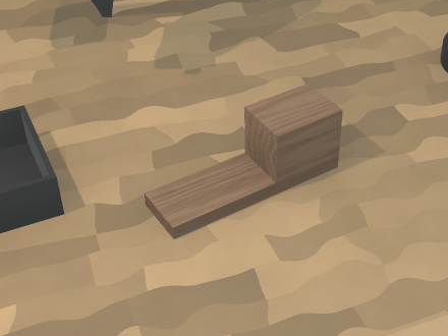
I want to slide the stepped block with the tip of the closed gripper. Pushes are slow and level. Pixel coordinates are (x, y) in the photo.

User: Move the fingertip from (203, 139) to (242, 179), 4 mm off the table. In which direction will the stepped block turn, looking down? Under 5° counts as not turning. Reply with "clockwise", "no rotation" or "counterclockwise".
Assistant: counterclockwise
